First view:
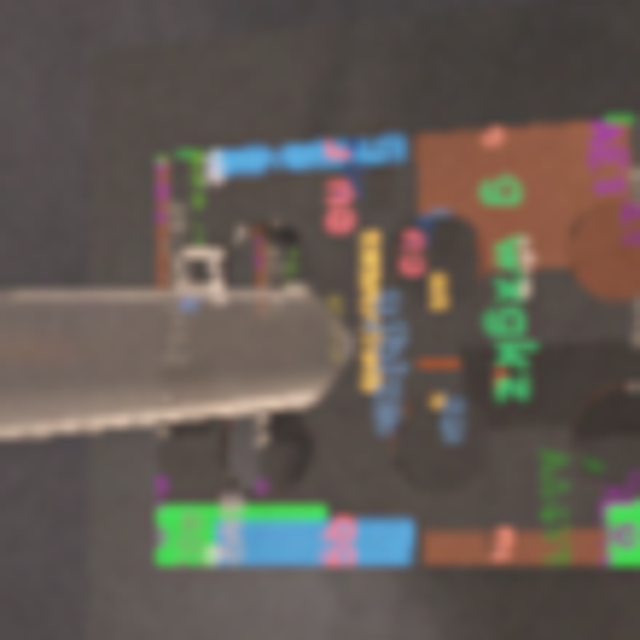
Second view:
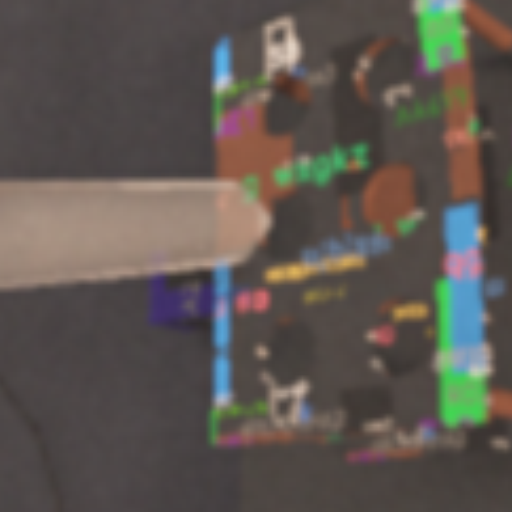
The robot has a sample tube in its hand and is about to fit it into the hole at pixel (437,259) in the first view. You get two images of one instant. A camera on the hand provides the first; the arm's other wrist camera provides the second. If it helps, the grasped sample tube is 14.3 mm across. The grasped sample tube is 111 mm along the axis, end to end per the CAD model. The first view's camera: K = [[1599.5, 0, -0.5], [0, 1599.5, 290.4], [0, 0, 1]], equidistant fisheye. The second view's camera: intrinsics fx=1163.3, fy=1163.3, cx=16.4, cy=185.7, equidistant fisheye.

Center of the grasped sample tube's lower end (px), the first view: (343, 344)
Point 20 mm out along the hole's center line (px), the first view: (407, 238)
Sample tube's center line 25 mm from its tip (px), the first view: (237, 350)
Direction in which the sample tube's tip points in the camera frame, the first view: [0.68, 0.00, 0.74]
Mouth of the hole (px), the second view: (285, 225)
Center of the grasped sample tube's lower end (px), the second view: (262, 220)
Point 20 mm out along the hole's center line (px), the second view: (223, 203)
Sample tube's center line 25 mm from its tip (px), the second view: (185, 225)
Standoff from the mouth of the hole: 26 mm
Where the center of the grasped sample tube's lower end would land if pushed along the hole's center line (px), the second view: (343, 249)
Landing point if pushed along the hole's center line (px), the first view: (389, 359)

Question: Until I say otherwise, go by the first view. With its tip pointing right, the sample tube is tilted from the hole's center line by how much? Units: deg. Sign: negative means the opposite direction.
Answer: 16

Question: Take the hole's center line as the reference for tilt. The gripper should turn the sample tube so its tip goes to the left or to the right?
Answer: So the tip goes to the left.

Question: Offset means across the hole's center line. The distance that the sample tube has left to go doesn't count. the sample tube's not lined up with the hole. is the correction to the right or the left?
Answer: to the right

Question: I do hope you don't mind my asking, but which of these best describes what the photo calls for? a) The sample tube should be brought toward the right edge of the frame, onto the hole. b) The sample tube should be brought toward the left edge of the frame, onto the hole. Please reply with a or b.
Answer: a

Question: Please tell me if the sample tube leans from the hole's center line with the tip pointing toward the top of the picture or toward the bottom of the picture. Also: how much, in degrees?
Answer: 6° up

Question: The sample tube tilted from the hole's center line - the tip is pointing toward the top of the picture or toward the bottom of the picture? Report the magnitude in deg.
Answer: 6° up

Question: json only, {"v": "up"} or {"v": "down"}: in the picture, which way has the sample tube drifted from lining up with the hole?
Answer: {"v": "down"}

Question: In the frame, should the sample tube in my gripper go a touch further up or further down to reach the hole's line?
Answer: up
